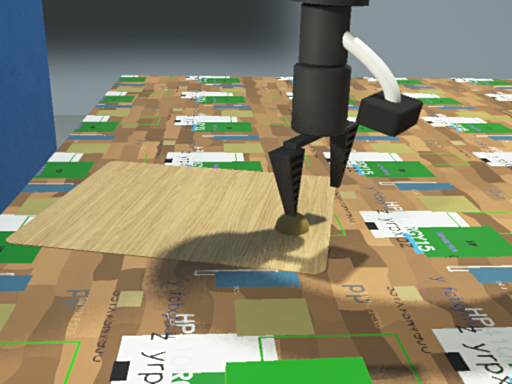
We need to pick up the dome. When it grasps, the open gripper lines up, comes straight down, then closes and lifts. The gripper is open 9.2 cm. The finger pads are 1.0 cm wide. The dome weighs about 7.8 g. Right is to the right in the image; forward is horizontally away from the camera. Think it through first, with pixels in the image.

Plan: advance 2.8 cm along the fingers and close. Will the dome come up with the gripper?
Open fingertips: [291, 239] and [331, 210]
Their height above the table: 1.0 cm
Way in: clear.
Between the pads: nothing. They close 0.3 cm to the side of it.
Answer: No.
